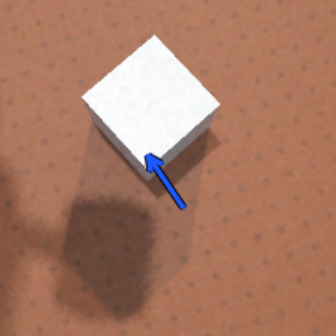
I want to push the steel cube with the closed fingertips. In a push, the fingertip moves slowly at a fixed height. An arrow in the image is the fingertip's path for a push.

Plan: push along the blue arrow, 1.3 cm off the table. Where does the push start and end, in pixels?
From (182, 206) to (148, 156)

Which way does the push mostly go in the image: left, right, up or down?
up

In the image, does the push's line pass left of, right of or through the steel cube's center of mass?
Left of it

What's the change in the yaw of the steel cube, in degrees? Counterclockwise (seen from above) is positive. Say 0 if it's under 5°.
-9
